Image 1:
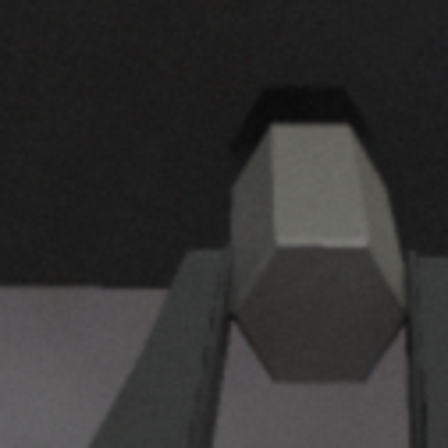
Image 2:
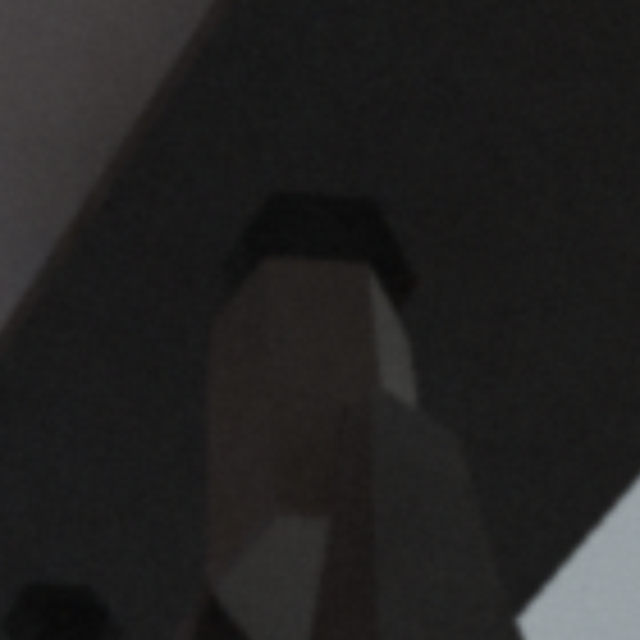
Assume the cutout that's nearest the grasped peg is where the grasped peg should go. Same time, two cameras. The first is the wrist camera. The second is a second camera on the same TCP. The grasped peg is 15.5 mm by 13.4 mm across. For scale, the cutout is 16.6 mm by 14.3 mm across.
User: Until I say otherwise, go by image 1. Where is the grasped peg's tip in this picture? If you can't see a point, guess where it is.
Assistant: (309, 186)

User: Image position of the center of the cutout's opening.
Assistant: (305, 148)

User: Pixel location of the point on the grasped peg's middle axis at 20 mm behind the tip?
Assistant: (316, 260)

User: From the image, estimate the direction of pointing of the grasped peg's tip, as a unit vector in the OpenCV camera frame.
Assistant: [-0.05, -0.39, 0.92]

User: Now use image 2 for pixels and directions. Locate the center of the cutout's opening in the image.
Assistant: (318, 276)

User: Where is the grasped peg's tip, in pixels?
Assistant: (309, 331)

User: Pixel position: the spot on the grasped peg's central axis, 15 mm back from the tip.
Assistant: (316, 443)

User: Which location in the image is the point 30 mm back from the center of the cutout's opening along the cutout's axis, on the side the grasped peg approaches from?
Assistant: (305, 452)

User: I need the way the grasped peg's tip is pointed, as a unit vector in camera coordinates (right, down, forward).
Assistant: [-0.05, -0.61, 0.79]

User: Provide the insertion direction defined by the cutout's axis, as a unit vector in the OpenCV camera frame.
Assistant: [0.02, -0.50, 0.87]

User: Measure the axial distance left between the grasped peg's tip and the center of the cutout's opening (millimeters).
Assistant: 9.1 mm

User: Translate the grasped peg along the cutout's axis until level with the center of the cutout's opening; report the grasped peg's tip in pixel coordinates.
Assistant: (312, 284)

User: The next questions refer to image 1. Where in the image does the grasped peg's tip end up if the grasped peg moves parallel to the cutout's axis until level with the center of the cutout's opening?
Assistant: (312, 148)

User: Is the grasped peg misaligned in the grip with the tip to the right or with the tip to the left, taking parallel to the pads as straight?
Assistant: left

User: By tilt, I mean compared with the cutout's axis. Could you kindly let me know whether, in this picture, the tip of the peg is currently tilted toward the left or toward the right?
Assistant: The tip is tilted toward the left.

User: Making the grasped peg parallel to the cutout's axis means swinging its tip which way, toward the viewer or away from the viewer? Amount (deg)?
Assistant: toward, 7.6 deg

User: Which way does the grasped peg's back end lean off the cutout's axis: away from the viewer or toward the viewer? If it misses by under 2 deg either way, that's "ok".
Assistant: toward

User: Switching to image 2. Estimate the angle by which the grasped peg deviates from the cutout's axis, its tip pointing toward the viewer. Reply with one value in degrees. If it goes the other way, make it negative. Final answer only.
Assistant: 7.1

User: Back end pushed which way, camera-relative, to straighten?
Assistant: Toward the camera.
